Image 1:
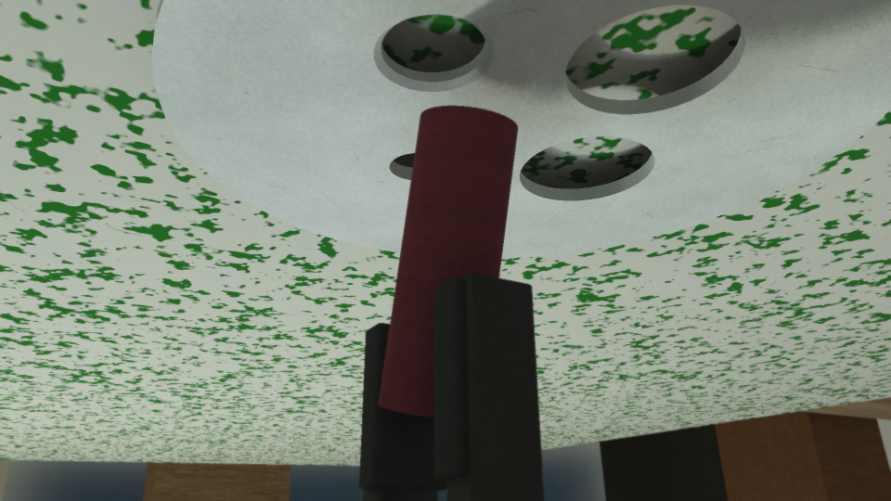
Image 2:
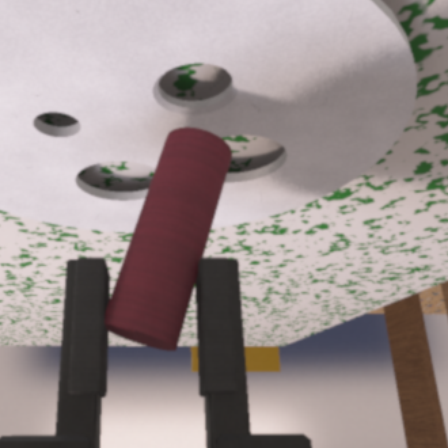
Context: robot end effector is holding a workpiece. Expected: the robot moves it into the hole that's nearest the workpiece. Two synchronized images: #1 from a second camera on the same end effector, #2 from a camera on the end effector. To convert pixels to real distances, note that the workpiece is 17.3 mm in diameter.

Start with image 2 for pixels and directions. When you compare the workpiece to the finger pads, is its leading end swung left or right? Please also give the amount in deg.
Right, 18°
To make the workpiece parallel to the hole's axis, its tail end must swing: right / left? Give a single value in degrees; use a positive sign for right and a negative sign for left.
17
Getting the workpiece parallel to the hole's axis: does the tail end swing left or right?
Right
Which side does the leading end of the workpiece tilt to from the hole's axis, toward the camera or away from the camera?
Away
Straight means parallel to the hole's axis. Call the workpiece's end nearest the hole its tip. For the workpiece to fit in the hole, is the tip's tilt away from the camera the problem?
Yes
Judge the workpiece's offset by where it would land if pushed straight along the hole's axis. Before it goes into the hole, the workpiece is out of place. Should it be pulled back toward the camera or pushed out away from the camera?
Pulled back
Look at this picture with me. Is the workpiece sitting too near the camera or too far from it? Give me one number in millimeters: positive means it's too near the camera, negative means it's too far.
-6 mm
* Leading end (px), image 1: (469, 123)
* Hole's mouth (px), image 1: (433, 56)
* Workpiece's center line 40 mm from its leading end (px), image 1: (438, 351)
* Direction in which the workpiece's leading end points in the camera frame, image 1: [0.13, -0.98, 0.12]
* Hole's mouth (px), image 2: (195, 91)
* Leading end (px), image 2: (198, 147)
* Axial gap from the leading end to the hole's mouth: 13 mm
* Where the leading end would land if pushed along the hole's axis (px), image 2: (197, 105)
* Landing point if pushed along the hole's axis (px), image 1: (465, 63)
